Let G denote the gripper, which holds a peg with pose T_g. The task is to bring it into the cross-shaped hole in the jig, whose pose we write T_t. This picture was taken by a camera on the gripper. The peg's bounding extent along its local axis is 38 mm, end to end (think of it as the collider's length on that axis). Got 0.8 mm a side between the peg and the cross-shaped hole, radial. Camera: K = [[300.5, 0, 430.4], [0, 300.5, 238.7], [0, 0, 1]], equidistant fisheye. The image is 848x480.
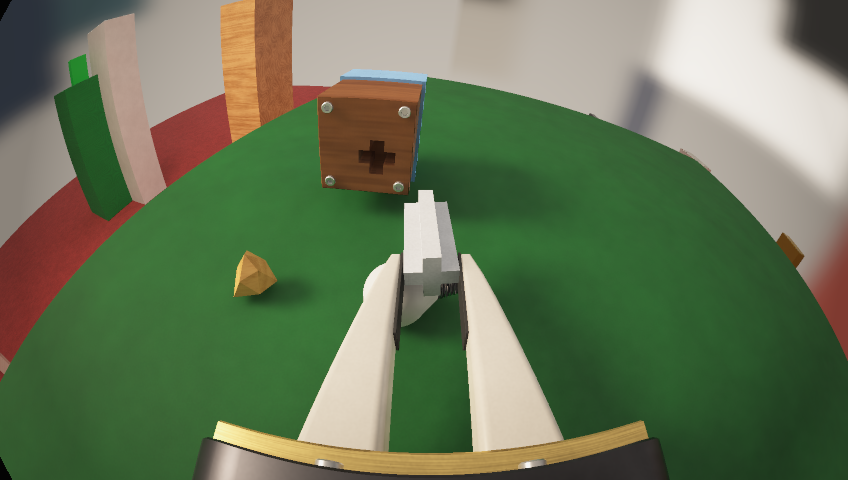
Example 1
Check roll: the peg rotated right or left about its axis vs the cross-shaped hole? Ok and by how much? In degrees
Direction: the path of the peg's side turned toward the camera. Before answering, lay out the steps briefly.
Across its tip, its midline runs from (404, 208) to (446, 207)
Matched to the cross-shaped hole, that would run from (404, 206) to (446, 209)
So it's rolled about 7° left
=> 7° left
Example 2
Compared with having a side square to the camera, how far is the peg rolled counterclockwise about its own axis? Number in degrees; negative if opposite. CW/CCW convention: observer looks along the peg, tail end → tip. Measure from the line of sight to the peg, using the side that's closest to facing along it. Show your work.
Across its tip, its midline runs from (404, 208) to (446, 207)
Square to the camera, that would run from (404, 210) to (446, 206)
So it's rolled about 4° clockwise
=> -4
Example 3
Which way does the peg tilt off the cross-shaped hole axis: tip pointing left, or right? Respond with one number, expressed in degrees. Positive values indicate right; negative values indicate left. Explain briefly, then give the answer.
Tip at (425, 208)
30 mm back along its center line: (430, 259)
If it were straight, that would be at (423, 259)
The difference has a component of 6.9 px right
At about 3.04 px/mm, that's 6.9 / 3.04 = 2.3 mm
Its tail end leans asin(2.3 / 30) = 4° that way, so its tip points left
=> -4
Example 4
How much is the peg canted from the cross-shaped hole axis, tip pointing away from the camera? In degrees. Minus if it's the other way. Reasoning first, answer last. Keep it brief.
If it were straight, the peg would be seen about 34° from end-on
It's seen about 34° from end-on
Its tail end leans 34 - 34 = 0°
=> 0
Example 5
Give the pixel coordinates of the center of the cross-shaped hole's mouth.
(376, 157)
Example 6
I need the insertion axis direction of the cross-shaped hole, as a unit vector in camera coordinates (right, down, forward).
[0.02, -0.64, 0.77]
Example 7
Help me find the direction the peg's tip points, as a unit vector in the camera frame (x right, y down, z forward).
[-0.06, -0.64, 0.77]
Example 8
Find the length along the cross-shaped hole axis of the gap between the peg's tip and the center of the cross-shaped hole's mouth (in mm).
34.8
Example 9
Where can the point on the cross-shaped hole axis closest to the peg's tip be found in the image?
(361, 193)
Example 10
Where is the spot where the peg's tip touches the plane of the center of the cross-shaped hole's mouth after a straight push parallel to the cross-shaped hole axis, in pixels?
(427, 169)
